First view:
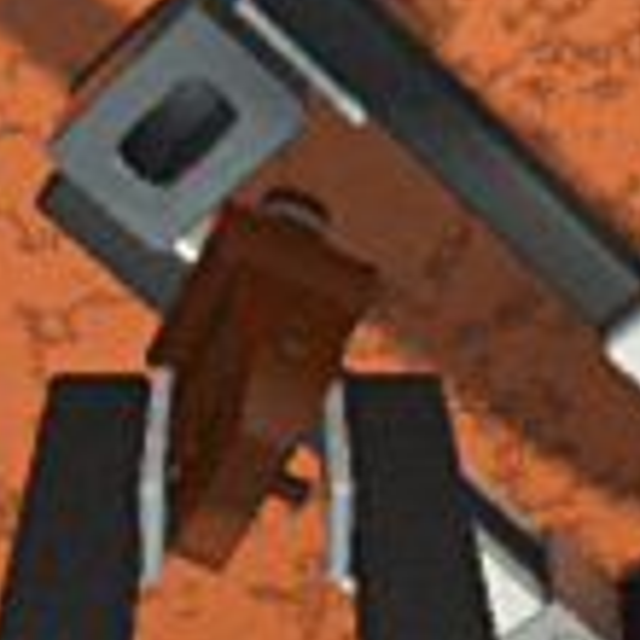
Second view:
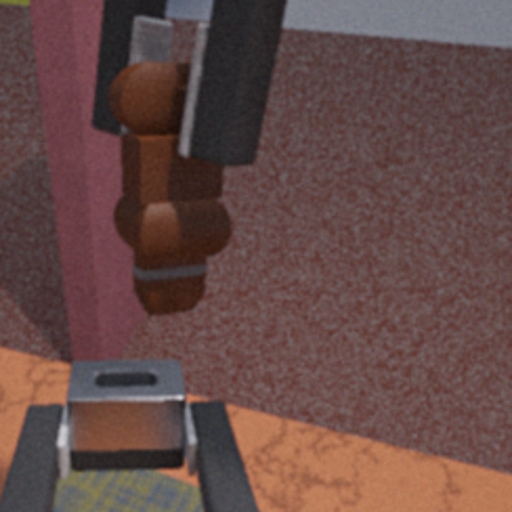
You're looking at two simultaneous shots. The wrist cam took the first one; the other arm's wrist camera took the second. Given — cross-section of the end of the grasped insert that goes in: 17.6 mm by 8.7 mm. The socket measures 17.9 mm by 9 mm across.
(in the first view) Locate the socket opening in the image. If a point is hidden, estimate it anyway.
(174, 135)
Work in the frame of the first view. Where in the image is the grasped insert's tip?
(276, 228)
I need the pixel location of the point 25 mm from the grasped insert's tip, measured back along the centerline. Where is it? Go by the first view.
(259, 331)
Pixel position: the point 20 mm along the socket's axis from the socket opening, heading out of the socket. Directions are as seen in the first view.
(155, 200)
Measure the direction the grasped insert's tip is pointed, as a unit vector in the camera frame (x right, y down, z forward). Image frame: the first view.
[0.05, -0.44, 0.89]
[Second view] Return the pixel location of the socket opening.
(126, 377)
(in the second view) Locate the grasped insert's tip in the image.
(169, 309)
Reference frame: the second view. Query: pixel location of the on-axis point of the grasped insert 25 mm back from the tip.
(170, 210)
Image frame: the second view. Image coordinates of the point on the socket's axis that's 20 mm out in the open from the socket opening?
(125, 312)
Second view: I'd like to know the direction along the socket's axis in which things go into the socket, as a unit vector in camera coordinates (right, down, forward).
[0.00, 0.91, 0.42]
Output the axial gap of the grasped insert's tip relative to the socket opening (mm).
25.6
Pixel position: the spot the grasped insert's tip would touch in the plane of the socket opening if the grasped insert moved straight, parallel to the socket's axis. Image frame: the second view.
(167, 398)
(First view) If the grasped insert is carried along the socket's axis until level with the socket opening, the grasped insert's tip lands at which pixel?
(291, 142)
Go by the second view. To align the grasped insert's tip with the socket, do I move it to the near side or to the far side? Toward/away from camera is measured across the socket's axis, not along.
far side
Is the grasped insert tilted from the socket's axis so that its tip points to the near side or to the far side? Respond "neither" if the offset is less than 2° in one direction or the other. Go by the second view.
neither
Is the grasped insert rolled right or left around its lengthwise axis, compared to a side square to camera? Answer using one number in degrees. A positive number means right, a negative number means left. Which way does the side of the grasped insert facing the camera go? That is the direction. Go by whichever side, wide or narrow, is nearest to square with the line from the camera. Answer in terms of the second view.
22
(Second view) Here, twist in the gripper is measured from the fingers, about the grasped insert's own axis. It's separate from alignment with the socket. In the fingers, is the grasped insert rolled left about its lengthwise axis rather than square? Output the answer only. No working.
yes
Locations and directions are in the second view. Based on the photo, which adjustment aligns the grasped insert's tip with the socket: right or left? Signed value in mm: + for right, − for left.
-11.4
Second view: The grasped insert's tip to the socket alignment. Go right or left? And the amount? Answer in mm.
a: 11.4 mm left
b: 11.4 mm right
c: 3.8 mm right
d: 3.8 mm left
a
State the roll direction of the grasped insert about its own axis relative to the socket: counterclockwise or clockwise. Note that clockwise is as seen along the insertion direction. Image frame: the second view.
counterclockwise
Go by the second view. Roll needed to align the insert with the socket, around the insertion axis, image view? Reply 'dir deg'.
cw 18
